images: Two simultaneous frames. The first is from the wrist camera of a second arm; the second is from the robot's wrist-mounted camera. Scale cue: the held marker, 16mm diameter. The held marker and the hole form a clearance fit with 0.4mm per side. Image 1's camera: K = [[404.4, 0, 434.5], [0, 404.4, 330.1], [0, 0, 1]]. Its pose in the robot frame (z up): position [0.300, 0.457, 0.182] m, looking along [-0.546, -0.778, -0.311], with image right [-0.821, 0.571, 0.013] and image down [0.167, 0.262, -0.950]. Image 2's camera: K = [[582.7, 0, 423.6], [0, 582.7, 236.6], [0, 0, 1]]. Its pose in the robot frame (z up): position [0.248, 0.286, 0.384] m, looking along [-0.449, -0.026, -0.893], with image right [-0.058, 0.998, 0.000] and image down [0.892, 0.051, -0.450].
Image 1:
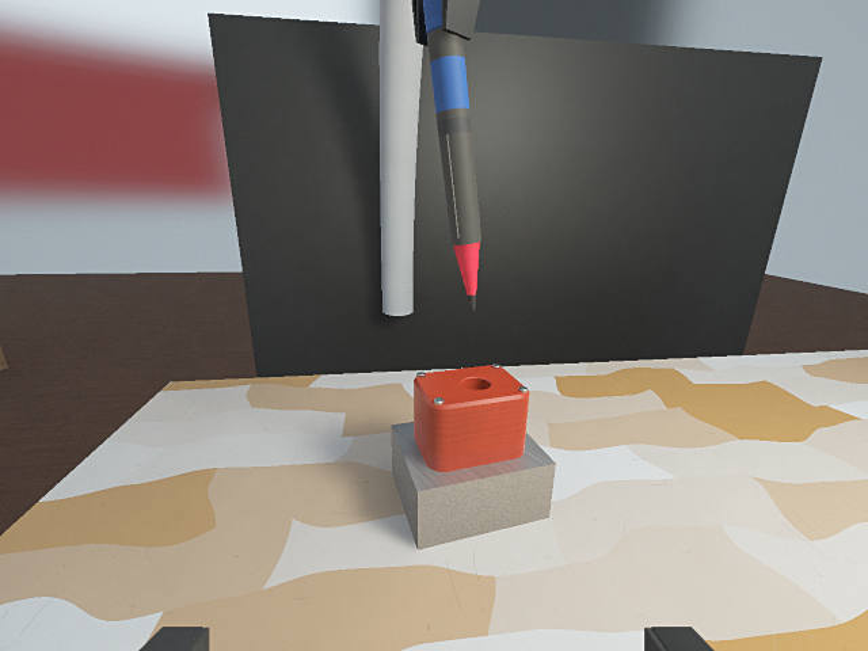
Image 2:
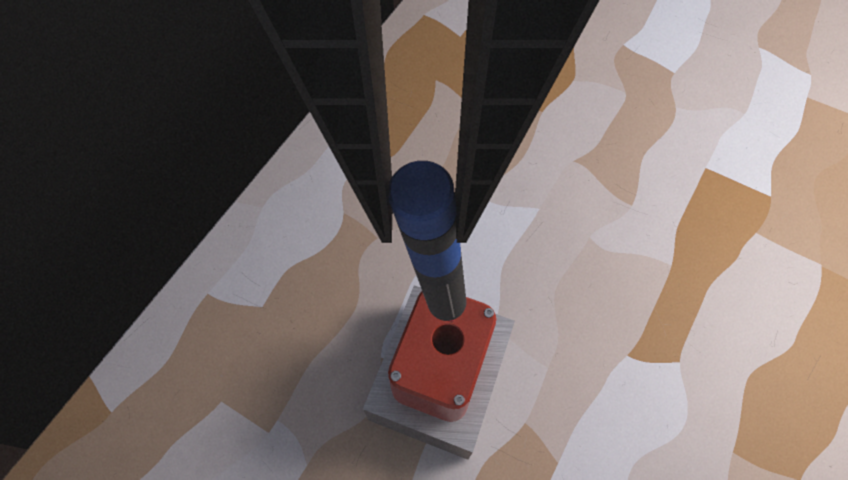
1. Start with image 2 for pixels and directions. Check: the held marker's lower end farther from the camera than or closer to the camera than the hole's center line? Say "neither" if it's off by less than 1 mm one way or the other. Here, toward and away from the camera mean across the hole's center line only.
closer
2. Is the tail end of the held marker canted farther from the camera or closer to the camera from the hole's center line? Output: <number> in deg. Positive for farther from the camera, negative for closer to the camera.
-6.7
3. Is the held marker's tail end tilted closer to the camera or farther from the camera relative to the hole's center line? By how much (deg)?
closer, 6.7 degrees
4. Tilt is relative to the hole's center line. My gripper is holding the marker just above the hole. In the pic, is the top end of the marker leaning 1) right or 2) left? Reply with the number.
2
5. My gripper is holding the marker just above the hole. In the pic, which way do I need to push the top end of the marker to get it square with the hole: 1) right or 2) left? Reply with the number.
1
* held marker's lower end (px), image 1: (473, 310)
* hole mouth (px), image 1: (476, 383)
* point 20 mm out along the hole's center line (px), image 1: (477, 351)
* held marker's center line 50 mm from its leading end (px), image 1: (463, 216)
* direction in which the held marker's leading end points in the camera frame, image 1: [0.13, 0.95, 0.30]
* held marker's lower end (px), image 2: (451, 321)
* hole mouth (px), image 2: (447, 339)
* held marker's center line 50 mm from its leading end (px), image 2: (444, 292)
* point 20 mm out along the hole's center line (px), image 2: (449, 327)
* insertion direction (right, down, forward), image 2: [0.00, 0.45, 0.89]
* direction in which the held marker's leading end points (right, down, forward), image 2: [0.09, 0.35, 0.93]
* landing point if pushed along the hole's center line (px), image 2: (447, 348)
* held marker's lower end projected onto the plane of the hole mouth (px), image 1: (470, 385)
